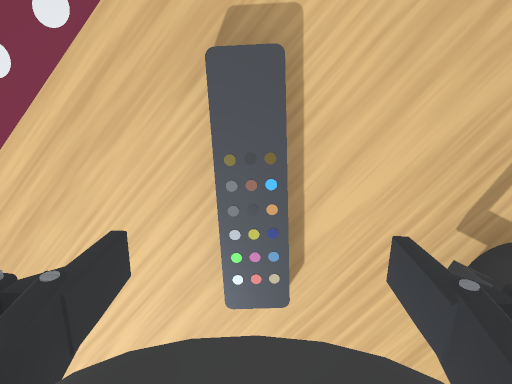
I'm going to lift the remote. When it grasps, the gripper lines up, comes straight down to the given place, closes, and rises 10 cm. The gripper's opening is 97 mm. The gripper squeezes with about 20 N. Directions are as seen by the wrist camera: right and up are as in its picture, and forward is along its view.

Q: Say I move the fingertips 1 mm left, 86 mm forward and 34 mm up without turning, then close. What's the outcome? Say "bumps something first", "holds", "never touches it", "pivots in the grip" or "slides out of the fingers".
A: holds
